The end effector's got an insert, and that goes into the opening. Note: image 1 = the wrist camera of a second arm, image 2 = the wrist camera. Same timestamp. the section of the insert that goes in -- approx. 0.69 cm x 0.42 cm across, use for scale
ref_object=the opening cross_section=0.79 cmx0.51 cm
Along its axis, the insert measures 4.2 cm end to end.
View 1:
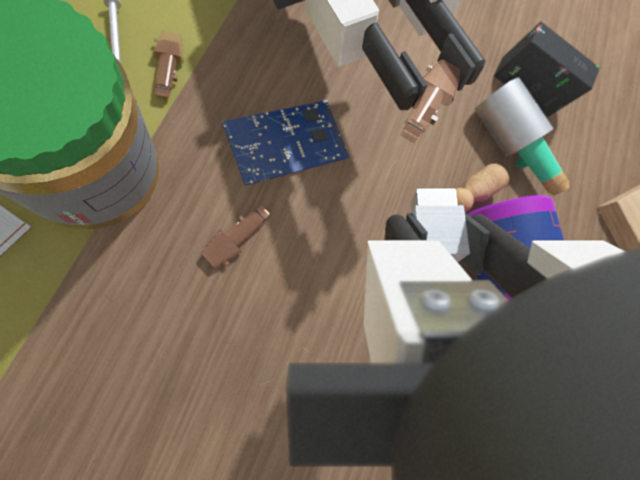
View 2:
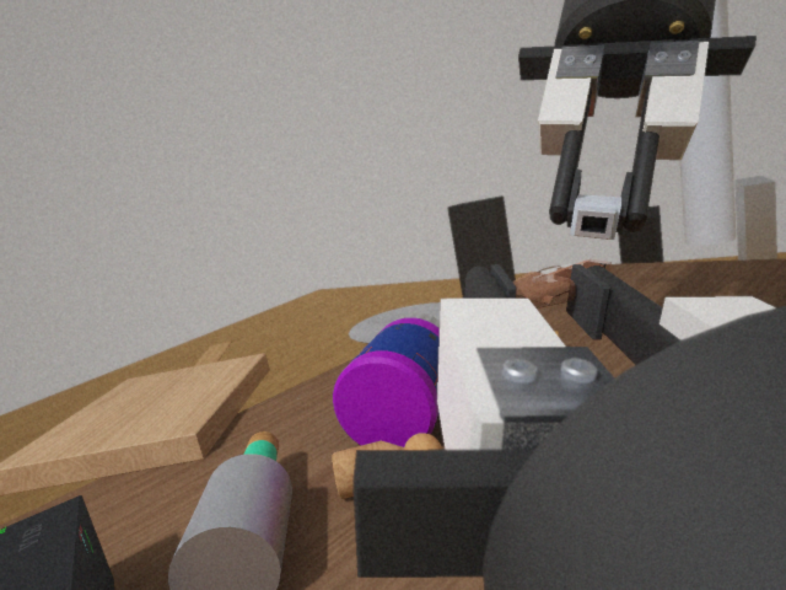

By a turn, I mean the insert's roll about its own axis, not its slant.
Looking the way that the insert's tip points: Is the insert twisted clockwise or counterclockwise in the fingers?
counterclockwise
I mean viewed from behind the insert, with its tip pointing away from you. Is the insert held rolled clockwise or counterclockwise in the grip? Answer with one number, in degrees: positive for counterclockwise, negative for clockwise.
10
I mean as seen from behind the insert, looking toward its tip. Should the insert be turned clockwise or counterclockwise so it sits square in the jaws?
clockwise
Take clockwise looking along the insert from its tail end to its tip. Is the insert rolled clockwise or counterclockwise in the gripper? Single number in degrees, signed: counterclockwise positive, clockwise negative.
10
